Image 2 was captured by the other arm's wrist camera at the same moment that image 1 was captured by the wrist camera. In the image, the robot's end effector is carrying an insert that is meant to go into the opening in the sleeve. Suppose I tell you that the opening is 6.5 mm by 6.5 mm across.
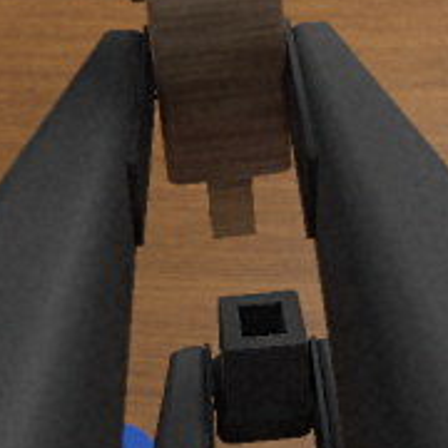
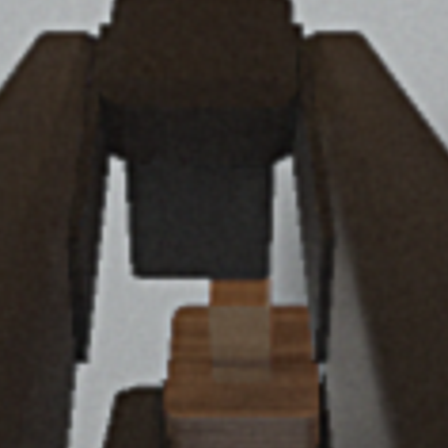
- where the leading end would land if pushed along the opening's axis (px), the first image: (234, 293)
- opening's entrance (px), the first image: (261, 319)
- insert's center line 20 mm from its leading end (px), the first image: (221, 110)
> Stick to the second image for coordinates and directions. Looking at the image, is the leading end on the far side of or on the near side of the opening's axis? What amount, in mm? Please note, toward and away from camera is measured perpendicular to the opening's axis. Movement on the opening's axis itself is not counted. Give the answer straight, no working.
6.2 mm to the far side
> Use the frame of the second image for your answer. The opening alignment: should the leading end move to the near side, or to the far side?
near side
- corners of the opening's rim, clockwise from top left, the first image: (237, 306), (280, 302), (286, 332), (241, 336)
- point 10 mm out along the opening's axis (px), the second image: (203, 301)
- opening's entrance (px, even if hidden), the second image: (202, 232)
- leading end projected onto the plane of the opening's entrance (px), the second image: (241, 185)
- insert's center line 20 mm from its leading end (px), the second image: (244, 390)
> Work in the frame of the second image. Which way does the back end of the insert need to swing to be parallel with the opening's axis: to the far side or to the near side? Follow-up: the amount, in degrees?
2° to the near side
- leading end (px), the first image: (232, 224)
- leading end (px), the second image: (239, 284)
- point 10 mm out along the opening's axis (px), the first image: (261, 273)
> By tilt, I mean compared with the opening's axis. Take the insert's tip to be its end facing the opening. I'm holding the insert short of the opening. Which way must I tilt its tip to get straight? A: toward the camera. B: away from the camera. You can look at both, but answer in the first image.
B
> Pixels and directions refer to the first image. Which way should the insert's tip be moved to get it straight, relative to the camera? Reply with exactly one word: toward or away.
away
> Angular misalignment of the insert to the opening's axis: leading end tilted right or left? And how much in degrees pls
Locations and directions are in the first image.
3° right
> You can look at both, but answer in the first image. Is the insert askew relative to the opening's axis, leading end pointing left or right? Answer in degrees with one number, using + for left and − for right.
-3
